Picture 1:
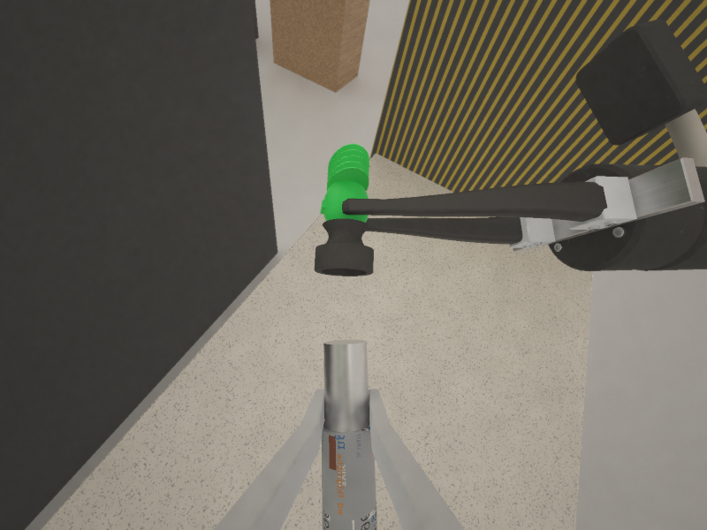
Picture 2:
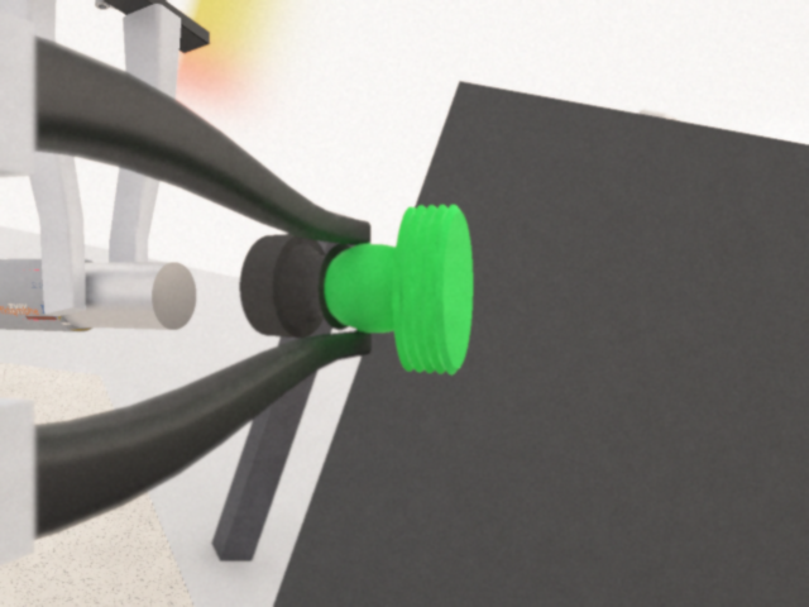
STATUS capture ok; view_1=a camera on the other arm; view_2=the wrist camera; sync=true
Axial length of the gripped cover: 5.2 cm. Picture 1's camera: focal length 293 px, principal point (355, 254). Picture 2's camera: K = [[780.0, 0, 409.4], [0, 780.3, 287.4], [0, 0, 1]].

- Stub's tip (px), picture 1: (345, 341)
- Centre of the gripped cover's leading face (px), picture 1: (343, 272)
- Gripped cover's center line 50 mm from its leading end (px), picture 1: (347, 168)
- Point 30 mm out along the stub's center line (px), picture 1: (343, 272)
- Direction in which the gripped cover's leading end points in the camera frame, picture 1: [-0.03, 0.98, -0.21]
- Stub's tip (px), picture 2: (175, 295)
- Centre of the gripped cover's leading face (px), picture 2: (270, 285)
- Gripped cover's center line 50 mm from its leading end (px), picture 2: (450, 289)
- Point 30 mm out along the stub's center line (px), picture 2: (270, 296)
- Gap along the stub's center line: 29.9 mm
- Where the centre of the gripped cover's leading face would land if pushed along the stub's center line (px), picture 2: (175, 285)
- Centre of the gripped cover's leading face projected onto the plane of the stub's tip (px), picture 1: (345, 342)

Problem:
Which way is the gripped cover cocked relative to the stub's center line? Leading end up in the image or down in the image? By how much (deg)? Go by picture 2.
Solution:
Up, 1°

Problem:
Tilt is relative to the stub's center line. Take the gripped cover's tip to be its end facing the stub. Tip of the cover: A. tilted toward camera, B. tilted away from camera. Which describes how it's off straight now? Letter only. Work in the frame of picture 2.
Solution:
B

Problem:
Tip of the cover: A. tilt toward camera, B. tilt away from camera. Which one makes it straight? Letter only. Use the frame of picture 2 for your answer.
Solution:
A

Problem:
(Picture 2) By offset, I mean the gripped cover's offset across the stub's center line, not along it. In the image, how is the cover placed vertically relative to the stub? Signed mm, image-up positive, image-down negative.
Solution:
+3.0 mm

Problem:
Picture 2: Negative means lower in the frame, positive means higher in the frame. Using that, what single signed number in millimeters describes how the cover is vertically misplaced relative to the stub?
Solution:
+3.0 mm
